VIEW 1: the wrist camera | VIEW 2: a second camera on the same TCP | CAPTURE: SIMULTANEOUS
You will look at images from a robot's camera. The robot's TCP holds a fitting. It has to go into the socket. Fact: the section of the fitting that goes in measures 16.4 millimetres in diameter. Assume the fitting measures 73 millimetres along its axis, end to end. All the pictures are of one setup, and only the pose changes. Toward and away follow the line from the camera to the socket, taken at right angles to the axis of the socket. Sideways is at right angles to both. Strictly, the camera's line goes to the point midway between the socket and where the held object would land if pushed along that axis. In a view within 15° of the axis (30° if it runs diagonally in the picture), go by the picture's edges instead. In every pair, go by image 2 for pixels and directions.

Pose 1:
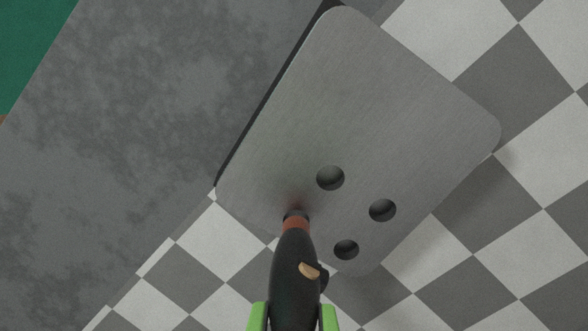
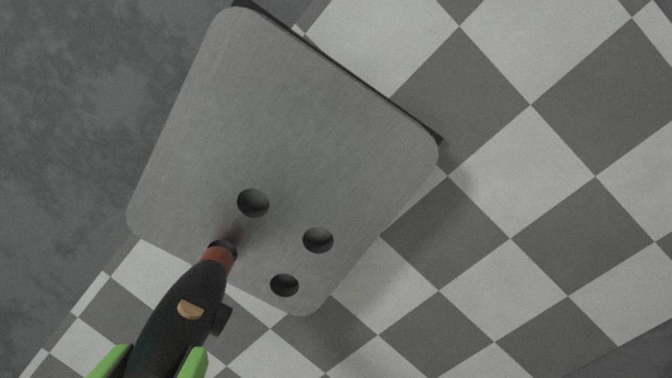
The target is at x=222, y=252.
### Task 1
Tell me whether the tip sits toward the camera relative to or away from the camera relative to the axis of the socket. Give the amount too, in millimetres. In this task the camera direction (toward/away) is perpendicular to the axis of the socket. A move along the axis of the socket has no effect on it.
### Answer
0.0 mm
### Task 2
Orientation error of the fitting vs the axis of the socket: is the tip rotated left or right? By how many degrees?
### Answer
0°
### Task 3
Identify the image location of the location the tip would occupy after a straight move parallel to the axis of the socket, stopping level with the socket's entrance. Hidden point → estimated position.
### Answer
x=222, y=252
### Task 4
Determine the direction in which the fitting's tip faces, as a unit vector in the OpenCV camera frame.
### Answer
[0.02, -0.40, 0.92]
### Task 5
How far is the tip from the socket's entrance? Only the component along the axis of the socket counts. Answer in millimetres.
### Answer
5.5 mm

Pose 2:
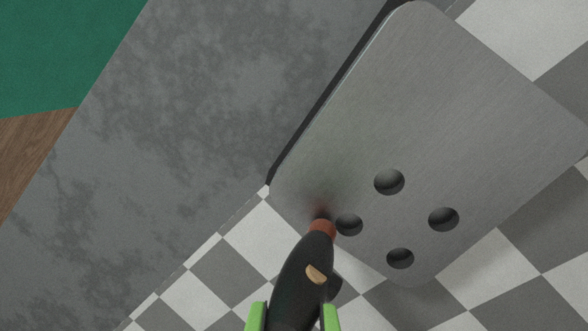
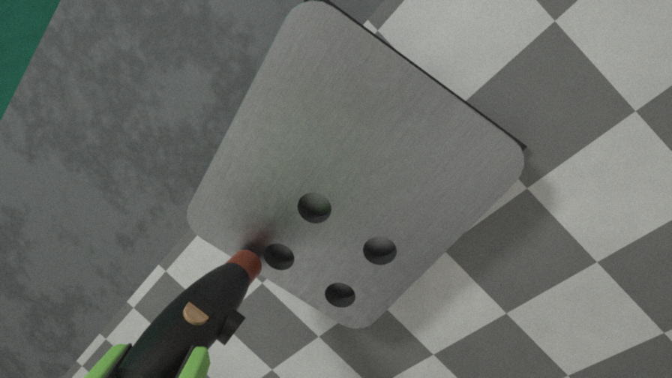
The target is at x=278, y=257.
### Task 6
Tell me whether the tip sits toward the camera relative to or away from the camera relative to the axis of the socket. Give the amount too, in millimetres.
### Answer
away, 9.1 mm
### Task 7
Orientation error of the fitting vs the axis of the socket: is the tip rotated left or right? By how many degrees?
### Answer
right, 8°
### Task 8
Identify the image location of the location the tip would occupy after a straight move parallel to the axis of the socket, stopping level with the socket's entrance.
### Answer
x=251, y=257
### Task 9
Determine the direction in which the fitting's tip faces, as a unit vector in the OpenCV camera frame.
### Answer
[0.29, -0.37, 0.88]
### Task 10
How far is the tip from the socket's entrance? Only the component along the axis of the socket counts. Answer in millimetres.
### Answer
4.5 mm

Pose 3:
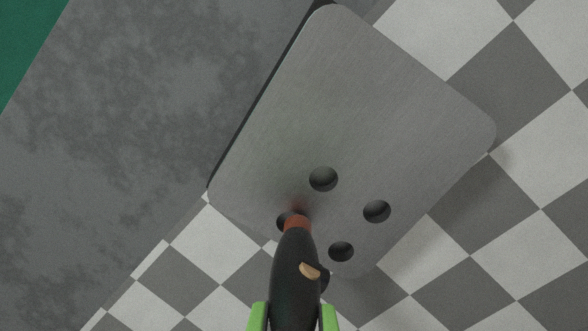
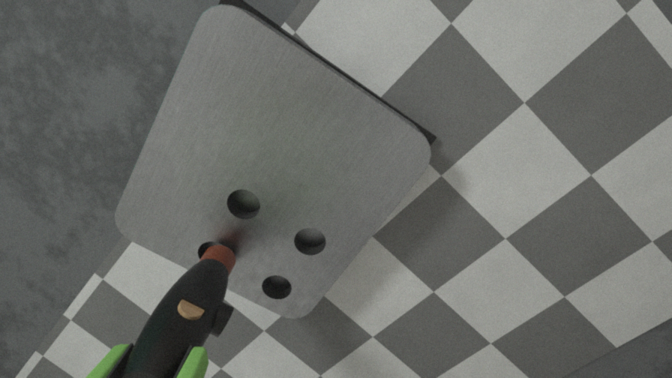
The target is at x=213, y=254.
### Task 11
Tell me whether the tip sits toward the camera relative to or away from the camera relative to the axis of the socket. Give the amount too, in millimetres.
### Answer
toward, 3.1 mm
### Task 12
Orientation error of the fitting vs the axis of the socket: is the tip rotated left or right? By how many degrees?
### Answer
0°
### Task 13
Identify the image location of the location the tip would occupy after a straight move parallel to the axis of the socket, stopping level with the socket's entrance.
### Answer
x=222, y=254
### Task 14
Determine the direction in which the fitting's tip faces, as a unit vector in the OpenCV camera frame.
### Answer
[0.04, -0.41, 0.91]
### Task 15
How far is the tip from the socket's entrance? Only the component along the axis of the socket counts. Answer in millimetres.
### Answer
3.0 mm

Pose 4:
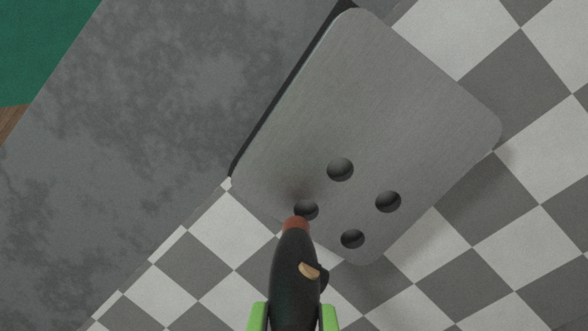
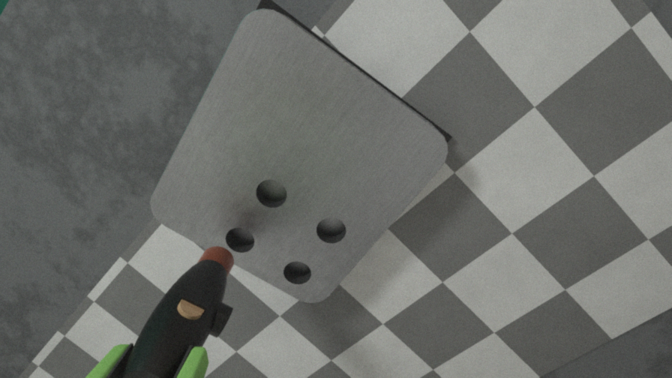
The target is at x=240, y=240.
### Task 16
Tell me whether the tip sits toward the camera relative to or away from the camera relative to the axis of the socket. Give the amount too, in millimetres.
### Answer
away, 3.7 mm
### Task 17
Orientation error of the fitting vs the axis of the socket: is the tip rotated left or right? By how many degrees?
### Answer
0°
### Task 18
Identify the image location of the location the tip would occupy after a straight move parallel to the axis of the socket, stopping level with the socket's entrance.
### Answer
x=229, y=241
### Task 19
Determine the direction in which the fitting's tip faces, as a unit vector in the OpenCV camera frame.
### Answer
[0.02, -0.40, 0.92]
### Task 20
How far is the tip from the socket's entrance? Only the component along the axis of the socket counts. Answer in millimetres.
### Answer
17.3 mm

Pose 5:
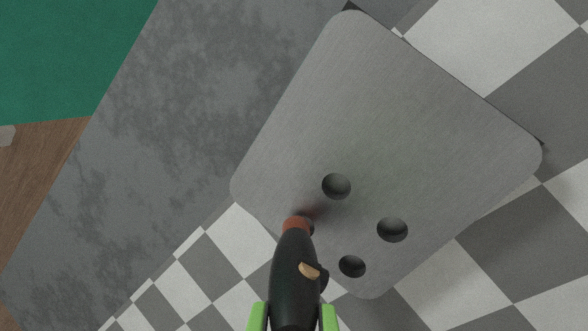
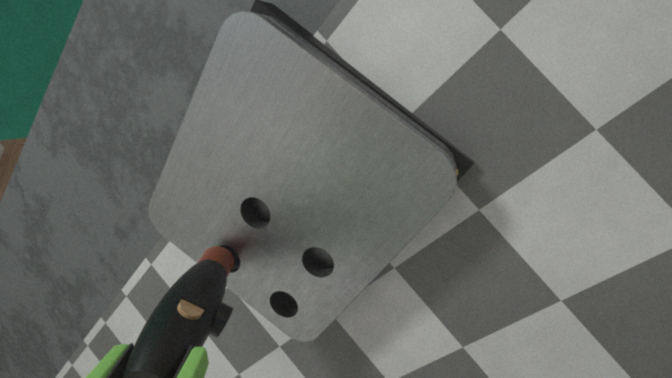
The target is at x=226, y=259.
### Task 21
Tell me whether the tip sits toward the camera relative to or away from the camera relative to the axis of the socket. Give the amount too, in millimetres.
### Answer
away, 0.6 mm
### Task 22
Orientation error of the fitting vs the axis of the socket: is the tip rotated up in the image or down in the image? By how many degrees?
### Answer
up, 13°
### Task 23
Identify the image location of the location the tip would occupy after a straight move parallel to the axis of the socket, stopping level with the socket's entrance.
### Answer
x=222, y=255
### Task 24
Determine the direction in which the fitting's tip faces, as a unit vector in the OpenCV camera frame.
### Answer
[0.02, -0.40, 0.92]
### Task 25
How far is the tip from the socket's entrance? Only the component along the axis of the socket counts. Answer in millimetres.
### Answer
3.3 mm

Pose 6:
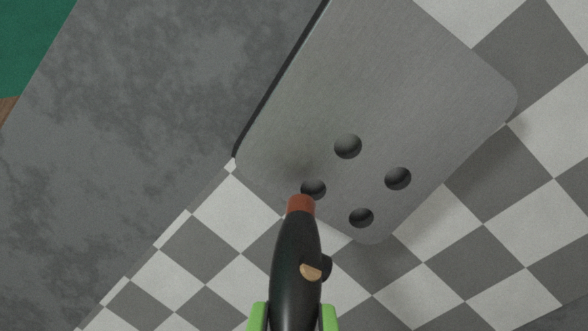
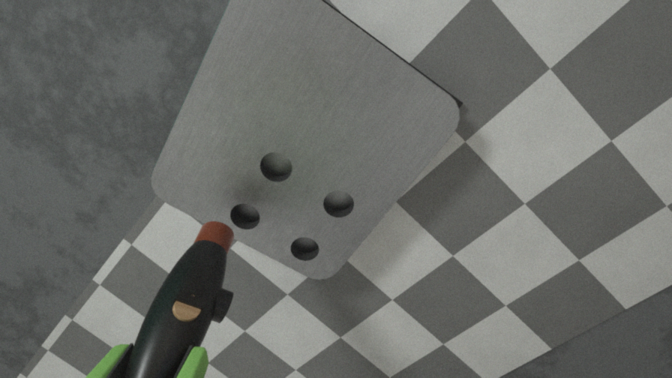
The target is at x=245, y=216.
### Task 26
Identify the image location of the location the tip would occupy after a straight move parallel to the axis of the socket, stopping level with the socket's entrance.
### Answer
x=230, y=211
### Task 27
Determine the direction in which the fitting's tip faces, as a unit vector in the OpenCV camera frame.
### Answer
[0.07, -0.65, 0.76]
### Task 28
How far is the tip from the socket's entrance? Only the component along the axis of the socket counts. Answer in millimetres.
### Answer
20.5 mm
